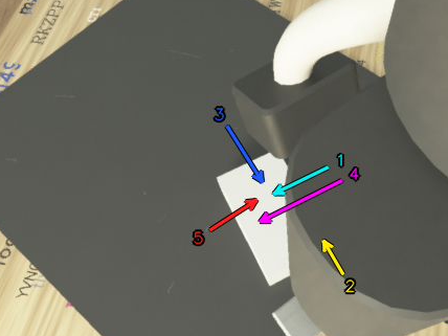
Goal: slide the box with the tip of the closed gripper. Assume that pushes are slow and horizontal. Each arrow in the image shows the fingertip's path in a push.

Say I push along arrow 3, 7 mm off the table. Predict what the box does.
It slides along with almost no turn.
